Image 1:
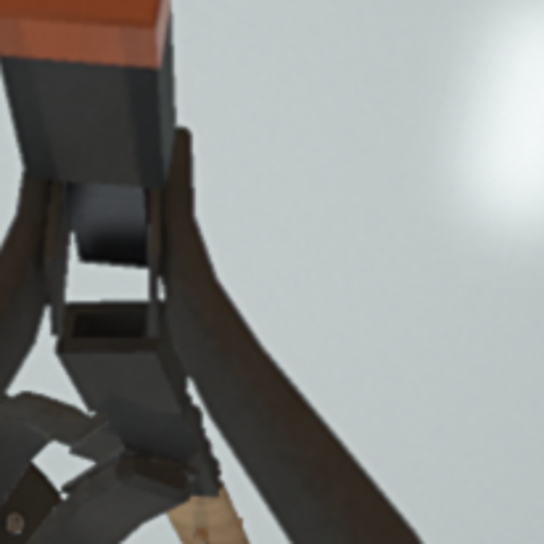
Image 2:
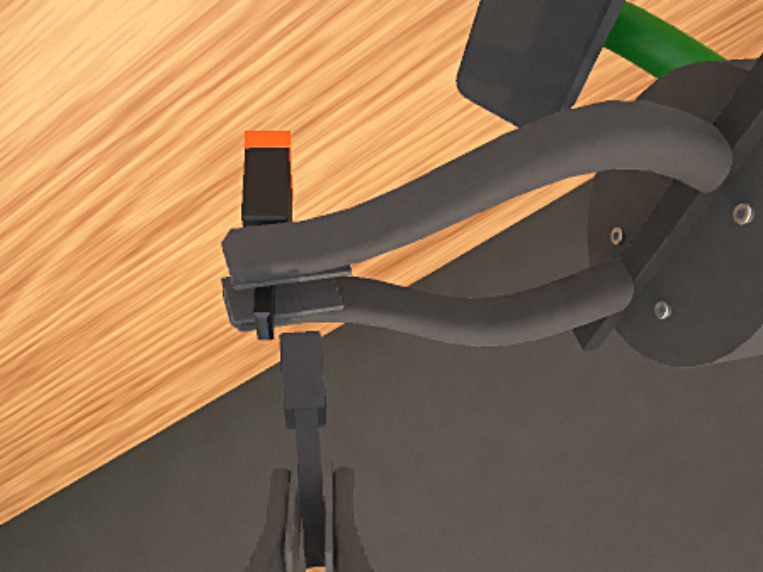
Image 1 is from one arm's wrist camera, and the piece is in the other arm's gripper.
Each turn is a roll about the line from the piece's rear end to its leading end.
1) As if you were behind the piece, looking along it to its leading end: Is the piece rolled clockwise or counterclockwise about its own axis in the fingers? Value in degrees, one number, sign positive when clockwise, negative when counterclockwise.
3
